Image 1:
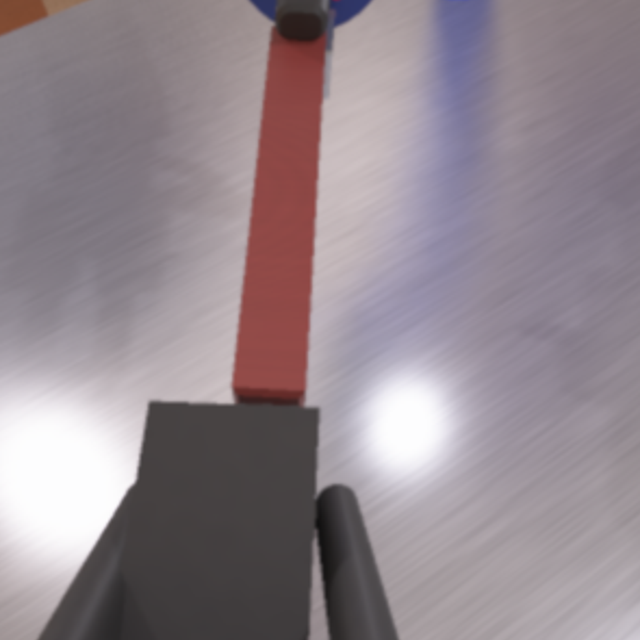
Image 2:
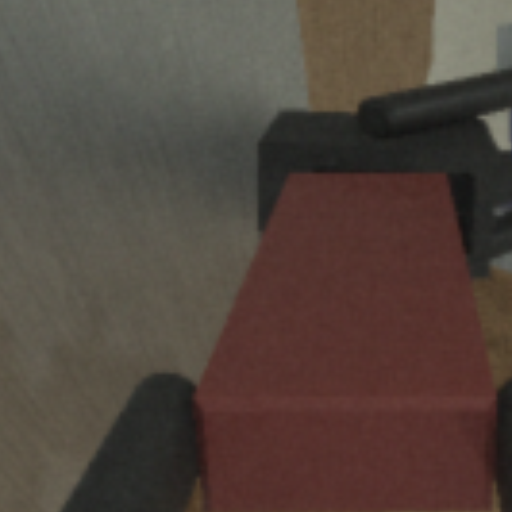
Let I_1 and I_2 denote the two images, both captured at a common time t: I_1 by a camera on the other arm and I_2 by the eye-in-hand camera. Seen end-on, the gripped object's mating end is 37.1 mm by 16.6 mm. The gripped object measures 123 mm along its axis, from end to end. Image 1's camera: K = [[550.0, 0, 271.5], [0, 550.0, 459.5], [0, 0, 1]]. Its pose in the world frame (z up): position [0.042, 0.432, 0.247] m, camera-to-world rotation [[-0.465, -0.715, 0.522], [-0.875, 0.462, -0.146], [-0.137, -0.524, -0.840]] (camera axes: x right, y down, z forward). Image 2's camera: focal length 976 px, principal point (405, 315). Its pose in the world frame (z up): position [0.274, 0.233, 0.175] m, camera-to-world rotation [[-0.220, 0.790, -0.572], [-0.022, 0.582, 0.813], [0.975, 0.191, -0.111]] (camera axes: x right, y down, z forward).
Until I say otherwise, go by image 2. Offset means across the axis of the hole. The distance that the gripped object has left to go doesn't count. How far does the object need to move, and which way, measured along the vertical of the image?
4.1 mm toward the bottom
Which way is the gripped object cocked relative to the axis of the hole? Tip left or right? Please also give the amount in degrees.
Left, 1°
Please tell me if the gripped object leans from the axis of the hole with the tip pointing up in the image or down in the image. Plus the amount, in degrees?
0°
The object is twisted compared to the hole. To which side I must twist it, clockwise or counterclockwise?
Clockwise
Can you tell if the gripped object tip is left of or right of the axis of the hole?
Left
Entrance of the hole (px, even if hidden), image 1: (248, 454)
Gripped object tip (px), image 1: (269, 428)
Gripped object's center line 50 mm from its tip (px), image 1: (282, 266)
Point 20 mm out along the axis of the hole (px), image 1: (256, 379)
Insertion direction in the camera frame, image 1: [-0.07, 0.93, -0.36]
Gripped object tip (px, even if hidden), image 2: (368, 205)
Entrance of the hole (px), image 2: (392, 211)
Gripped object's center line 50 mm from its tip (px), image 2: (362, 271)
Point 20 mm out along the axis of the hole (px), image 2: (391, 233)
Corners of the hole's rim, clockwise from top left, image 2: (311, 167), (476, 174), (470, 253), (310, 247)
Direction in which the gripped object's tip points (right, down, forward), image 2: [-0.01, -0.36, 0.93]
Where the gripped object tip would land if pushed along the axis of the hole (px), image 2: (369, 195)
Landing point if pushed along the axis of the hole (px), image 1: (266, 463)
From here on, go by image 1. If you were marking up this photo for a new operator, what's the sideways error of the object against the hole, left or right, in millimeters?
Right, 4.5 mm
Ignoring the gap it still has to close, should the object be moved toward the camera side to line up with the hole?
Yes
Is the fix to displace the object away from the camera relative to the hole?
No
